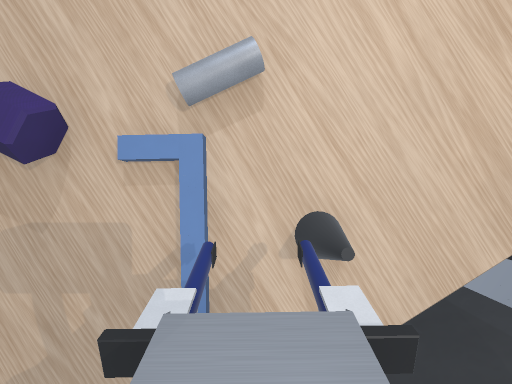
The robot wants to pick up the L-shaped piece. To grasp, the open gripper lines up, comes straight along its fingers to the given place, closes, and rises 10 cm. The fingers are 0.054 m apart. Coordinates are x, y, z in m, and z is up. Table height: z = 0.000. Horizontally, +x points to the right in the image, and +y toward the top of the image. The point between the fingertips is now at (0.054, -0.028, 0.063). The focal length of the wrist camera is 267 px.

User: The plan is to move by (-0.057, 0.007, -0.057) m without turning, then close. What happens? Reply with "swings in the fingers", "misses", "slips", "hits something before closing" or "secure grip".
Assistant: secure grip
